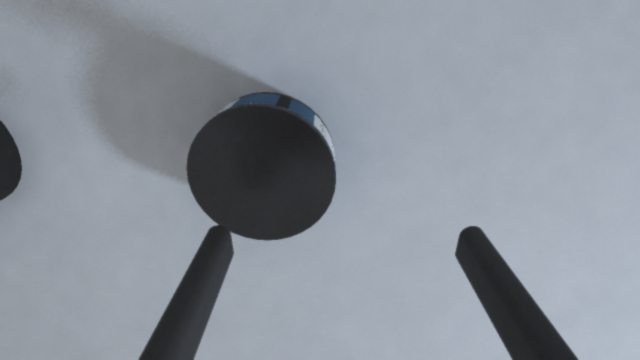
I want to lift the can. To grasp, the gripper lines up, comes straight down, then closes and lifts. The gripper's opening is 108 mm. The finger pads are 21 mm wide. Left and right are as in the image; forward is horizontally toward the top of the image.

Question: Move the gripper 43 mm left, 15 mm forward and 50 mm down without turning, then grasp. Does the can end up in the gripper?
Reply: Yes

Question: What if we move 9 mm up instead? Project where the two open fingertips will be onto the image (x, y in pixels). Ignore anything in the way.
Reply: (228, 253) and (462, 253)

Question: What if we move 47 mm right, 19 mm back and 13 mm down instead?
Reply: (328, 256) and (528, 256)
